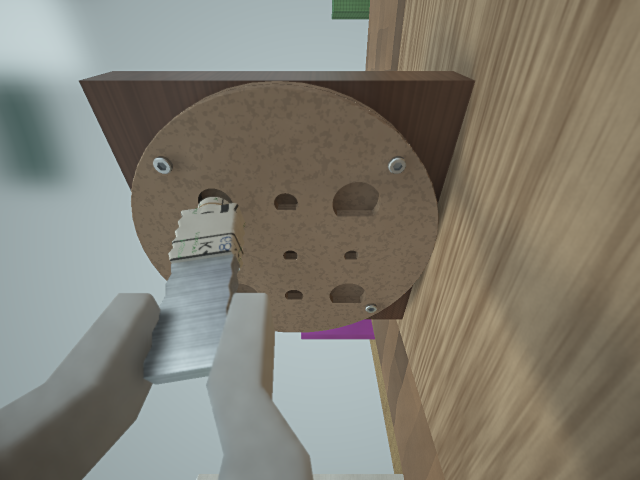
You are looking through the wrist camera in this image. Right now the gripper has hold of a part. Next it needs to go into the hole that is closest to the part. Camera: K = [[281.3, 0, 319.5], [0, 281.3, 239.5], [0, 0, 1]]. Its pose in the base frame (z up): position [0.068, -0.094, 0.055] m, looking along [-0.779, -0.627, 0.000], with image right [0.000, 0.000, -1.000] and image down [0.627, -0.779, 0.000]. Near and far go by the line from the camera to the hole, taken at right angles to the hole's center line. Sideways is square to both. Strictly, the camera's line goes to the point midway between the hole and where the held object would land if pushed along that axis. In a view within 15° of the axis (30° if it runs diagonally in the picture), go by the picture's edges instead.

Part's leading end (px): (216, 209)
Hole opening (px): (215, 203)
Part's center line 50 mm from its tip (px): (194, 332)
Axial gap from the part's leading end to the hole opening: 10.8 mm
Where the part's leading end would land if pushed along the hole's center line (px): (223, 195)
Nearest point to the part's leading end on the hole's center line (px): (207, 218)

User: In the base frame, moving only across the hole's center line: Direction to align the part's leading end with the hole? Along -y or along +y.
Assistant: -y

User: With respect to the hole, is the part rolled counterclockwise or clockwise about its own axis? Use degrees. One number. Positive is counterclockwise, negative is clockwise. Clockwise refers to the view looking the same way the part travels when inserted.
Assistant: +5

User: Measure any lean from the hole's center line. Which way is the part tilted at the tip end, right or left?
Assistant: Left

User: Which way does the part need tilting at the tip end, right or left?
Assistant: Right

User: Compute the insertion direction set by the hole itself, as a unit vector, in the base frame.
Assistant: [-1.00, 0.00, 0.00]

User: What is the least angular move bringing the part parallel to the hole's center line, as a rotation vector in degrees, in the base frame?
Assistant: [0, -8, 9]

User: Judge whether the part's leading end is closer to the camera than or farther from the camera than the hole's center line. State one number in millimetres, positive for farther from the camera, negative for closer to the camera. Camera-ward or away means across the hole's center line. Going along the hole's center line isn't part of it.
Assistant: -5.9

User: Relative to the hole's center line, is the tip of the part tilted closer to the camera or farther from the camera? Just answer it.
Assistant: Closer
